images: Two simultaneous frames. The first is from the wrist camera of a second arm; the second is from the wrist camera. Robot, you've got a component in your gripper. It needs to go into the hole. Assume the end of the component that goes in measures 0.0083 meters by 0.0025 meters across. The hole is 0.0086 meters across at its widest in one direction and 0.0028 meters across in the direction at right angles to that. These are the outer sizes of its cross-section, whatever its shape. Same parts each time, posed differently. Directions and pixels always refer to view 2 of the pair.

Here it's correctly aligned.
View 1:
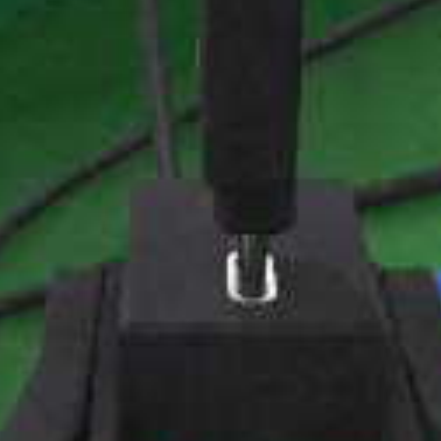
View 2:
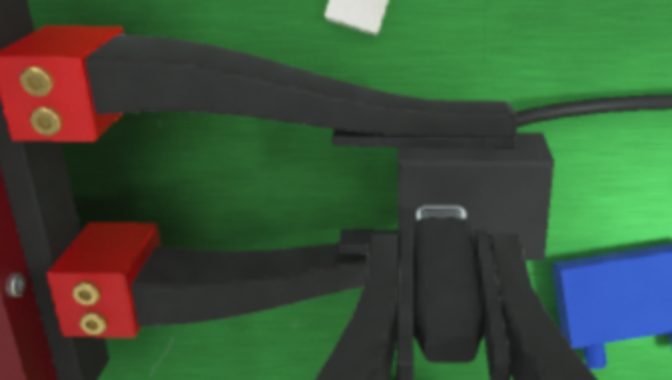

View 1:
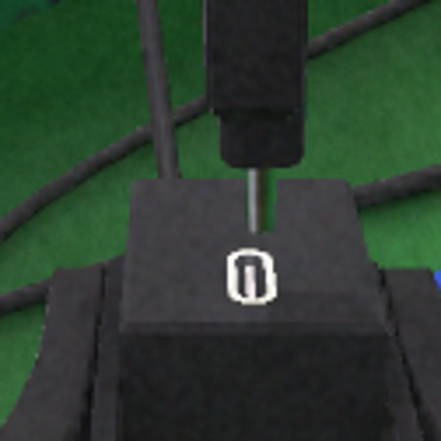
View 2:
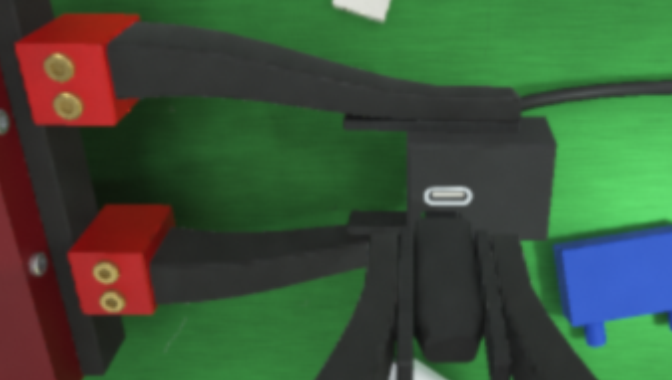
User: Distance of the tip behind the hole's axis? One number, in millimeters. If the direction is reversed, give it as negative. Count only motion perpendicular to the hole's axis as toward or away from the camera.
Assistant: 0

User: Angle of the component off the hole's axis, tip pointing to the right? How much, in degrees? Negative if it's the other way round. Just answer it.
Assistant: 0

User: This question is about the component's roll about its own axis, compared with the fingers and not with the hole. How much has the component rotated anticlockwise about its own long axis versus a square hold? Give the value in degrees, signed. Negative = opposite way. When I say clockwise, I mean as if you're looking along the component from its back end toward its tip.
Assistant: 0

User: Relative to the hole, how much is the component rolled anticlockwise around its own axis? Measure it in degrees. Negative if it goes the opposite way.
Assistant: 0

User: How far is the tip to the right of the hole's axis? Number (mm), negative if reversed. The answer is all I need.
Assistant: -2

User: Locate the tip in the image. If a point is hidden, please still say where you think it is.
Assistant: x=441, y=215

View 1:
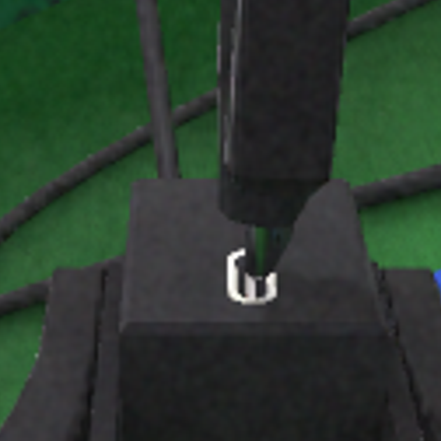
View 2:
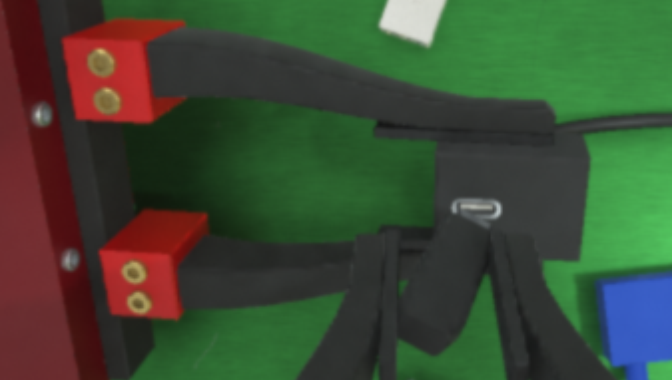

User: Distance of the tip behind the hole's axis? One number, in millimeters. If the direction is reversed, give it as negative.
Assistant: 2

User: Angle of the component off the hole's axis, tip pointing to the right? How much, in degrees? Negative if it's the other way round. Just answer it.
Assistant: 10

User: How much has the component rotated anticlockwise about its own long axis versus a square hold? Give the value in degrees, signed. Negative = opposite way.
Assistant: -23

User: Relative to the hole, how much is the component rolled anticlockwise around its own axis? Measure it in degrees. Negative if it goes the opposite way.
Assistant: -22

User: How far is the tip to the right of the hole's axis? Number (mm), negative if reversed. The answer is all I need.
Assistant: 0

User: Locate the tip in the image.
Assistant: x=474, y=220
